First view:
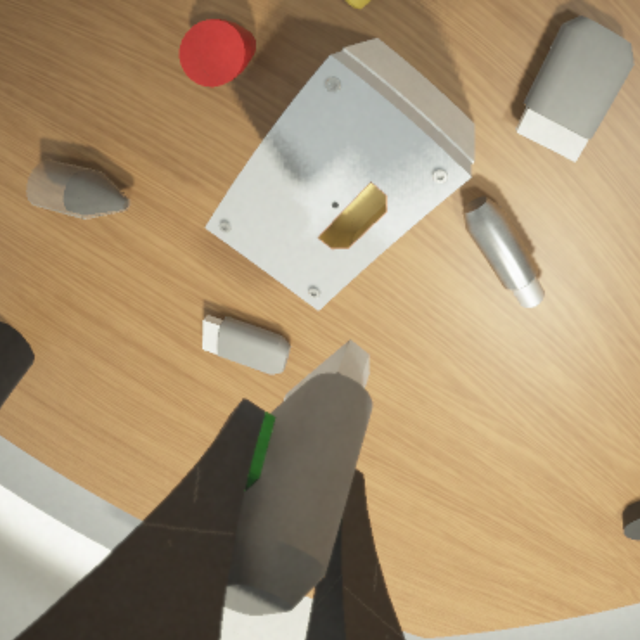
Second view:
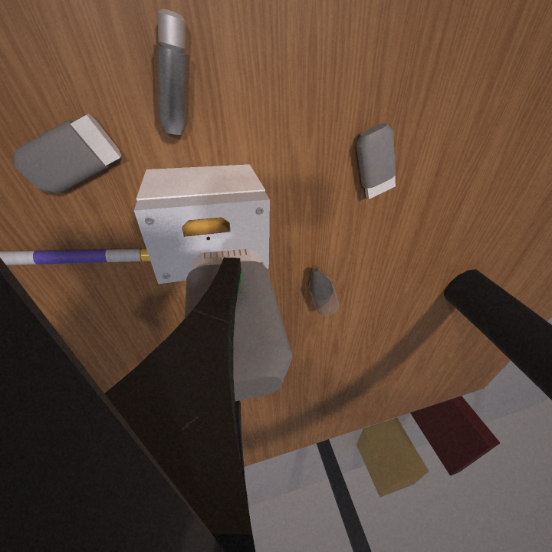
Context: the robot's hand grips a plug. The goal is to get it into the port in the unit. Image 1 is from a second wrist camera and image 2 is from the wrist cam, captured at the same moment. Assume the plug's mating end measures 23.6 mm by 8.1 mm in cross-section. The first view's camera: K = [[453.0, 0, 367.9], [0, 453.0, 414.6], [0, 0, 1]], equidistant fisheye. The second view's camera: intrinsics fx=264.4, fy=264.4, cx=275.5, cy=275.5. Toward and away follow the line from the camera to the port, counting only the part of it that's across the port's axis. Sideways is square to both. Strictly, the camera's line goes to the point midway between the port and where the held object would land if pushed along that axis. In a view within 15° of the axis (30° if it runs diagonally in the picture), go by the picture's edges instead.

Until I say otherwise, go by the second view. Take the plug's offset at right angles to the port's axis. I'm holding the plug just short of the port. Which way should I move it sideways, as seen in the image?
Left.

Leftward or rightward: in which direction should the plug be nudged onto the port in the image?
Leftward

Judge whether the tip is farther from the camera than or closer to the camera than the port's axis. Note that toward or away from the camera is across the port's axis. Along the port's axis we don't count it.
closer

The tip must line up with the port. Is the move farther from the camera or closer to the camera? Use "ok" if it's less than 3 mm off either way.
farther

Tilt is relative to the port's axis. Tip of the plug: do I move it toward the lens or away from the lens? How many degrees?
Away from the lens, 2.8°

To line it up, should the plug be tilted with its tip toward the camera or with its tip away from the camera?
Tilt it 2.8° with its tip away from the camera.

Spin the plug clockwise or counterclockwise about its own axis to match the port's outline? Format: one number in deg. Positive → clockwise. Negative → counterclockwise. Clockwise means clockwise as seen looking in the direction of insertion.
0.0

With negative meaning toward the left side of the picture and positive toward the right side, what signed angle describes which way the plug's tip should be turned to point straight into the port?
-2.7°

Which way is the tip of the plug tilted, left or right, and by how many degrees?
Right, 2.7 degrees
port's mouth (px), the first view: (355, 220)
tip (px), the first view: (330, 379)
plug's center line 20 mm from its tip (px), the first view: (302, 452)
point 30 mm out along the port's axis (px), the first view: (325, 279)
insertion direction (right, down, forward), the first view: [0.20, -0.76, 0.62]
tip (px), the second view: (226, 259)
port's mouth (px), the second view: (206, 226)
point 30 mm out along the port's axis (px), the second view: (210, 258)
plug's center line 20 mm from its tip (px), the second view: (230, 298)
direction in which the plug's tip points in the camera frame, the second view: [-0.21, -0.66, 0.72]
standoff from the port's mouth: 0.049 m
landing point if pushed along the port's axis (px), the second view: (214, 204)
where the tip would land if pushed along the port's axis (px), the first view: (374, 259)

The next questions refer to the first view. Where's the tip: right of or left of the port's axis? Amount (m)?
0.009 m right
